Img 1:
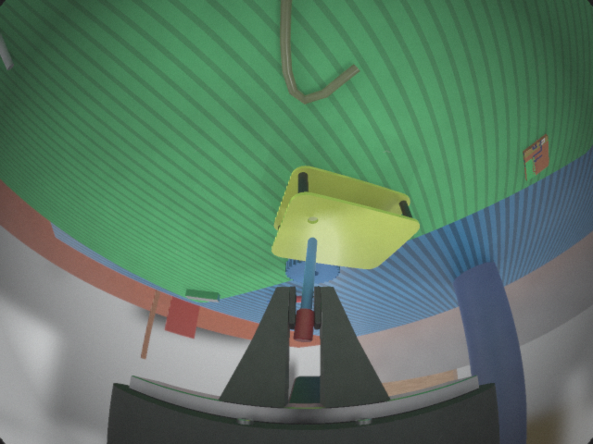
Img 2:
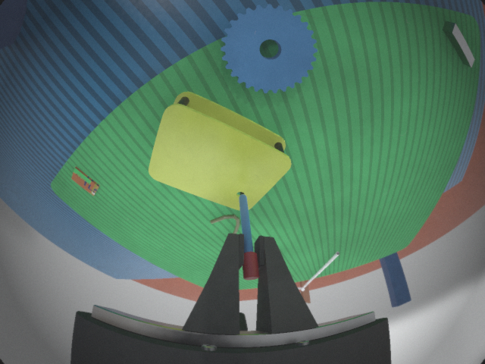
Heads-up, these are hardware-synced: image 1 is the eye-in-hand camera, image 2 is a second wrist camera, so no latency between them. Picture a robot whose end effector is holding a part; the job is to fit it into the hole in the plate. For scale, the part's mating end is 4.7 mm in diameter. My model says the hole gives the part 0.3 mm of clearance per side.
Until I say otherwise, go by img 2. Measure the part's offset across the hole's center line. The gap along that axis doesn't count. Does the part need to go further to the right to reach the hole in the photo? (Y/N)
N

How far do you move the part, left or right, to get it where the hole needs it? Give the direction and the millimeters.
1 mm left

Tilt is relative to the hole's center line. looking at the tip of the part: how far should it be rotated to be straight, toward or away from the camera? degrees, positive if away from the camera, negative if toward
+2°

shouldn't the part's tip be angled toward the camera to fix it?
no

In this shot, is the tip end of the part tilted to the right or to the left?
It's tilted to the left.

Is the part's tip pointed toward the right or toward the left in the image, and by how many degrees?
Toward the left, 5°

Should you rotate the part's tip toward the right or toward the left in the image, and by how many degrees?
Toward the right, 5°

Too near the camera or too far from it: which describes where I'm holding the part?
Too near the camera.

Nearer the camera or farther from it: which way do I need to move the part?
Farther from it.
